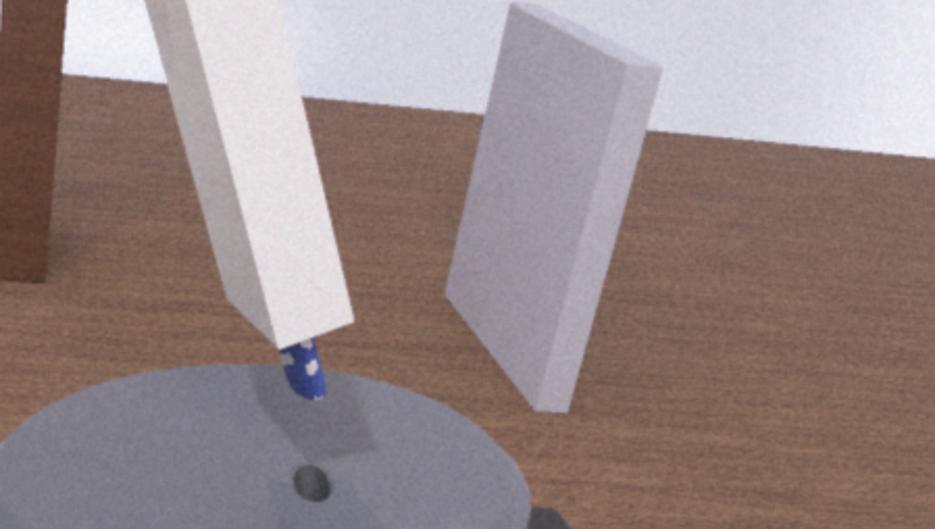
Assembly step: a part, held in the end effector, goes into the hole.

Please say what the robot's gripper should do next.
Tilt the part's back end 15° right and 3° to the far side, pivoting on its tip. Roll it 15° clockwise, as seen from its back end. Move the part 0.6 mm right and 2.1 mm to the near side. Then push it straight in.

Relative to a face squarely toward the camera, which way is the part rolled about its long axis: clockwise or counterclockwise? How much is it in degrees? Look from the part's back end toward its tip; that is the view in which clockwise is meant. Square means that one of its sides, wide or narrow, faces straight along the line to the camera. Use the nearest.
counterclockwise, 14°
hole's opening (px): (312, 480)
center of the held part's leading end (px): (306, 385)
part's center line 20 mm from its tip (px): (234, 106)
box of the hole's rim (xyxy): [294, 461, 330, 499]
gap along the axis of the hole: 6.3 mm
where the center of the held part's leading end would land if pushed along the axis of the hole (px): (303, 466)
